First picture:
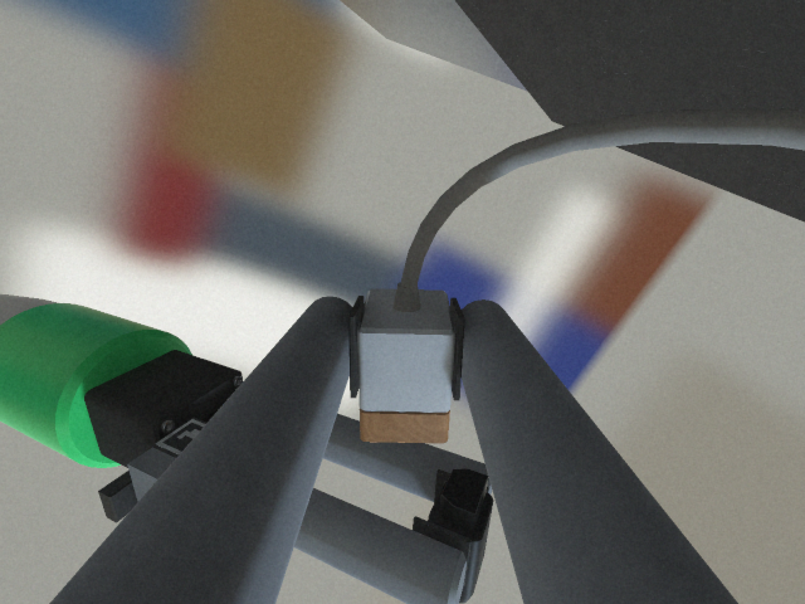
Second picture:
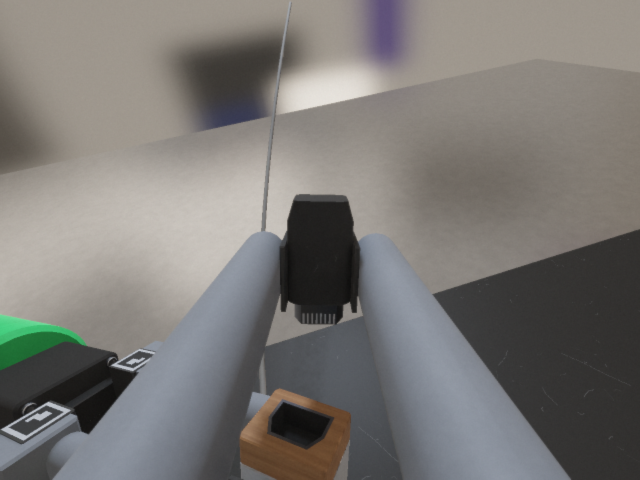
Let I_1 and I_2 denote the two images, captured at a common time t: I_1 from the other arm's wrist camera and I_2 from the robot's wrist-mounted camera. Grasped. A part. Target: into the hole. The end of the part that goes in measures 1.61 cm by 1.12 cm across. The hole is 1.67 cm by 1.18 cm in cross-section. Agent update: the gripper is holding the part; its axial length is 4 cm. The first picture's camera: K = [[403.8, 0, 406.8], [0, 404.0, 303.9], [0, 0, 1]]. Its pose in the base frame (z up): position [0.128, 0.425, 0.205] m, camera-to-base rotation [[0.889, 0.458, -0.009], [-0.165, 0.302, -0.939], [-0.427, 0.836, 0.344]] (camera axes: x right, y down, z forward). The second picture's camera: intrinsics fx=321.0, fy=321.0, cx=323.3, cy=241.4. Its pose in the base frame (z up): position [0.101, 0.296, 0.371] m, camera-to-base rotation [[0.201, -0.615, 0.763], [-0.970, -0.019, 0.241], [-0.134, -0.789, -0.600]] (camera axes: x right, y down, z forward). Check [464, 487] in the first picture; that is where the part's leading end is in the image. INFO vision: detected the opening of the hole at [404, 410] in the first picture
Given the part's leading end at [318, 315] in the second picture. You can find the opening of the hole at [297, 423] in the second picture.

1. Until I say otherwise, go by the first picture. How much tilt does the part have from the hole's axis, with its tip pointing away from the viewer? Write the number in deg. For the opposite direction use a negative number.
0.2

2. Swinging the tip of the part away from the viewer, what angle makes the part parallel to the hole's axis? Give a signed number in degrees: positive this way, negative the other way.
-0.2

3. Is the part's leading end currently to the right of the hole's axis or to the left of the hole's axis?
Right

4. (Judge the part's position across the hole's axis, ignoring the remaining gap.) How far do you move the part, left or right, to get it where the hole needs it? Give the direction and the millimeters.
18.9 mm left

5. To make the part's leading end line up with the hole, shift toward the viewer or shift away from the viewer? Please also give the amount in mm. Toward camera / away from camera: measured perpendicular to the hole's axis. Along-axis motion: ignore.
0.2 mm away

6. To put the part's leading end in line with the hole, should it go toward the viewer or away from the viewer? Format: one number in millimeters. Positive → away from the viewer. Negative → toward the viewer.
0.2

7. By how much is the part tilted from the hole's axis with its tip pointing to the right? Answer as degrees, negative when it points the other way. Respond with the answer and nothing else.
1.5

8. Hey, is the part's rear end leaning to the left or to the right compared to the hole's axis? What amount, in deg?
1.5° left

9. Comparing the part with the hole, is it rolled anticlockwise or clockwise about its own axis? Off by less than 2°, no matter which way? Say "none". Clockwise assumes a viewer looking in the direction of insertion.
Anticlockwise
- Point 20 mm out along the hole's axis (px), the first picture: [403, 464]
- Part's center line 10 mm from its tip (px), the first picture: [461, 511]
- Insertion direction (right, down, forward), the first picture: [0.02, -0.92, -0.38]
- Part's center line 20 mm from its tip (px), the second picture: [319, 259]
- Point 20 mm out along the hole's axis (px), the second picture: [298, 366]
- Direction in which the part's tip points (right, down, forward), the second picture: [-0.02, 0.96, 0.28]
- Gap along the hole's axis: 26.5 mm
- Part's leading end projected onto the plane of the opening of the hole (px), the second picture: [316, 383]
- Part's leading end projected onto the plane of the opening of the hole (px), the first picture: [471, 416]

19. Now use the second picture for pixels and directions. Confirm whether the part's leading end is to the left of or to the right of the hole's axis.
Right

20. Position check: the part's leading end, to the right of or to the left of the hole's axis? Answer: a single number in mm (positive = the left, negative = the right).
-5.9

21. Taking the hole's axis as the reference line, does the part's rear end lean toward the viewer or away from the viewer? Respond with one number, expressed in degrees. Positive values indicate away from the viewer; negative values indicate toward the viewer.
-1.3

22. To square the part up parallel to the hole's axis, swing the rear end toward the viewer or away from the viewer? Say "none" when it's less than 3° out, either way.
none
